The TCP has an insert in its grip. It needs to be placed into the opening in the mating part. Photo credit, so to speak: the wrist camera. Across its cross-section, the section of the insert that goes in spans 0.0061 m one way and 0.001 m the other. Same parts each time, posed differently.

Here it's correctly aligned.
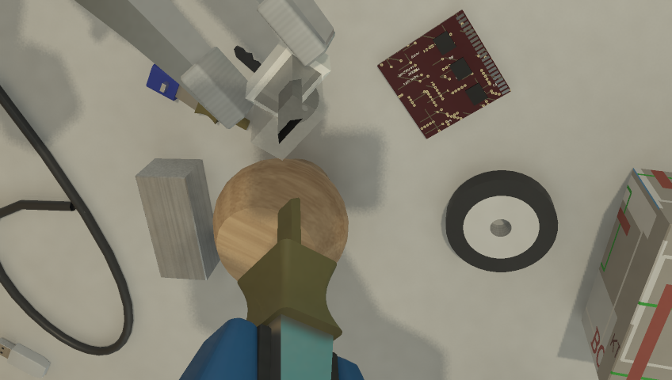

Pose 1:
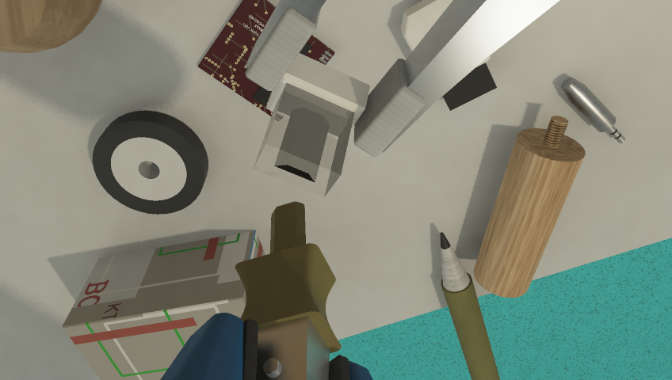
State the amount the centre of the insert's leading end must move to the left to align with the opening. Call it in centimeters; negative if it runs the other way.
0.00
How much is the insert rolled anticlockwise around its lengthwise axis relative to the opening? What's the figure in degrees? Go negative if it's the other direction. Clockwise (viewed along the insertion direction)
43
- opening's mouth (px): (296, 171)
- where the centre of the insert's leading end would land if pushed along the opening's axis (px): (296, 172)
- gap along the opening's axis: 0.76 cm
